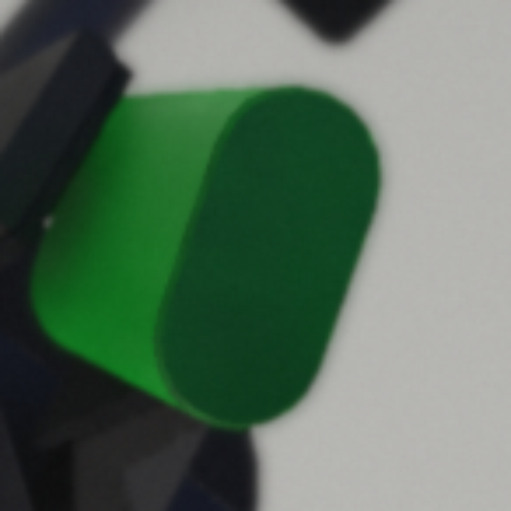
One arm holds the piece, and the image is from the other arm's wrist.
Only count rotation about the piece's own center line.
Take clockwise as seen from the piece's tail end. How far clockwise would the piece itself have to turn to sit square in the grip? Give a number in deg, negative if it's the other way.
-19
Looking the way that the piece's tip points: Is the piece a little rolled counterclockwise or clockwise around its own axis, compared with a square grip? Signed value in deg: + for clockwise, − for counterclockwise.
19
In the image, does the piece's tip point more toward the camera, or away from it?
Toward
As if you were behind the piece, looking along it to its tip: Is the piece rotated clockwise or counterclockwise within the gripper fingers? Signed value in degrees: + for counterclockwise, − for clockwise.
-19
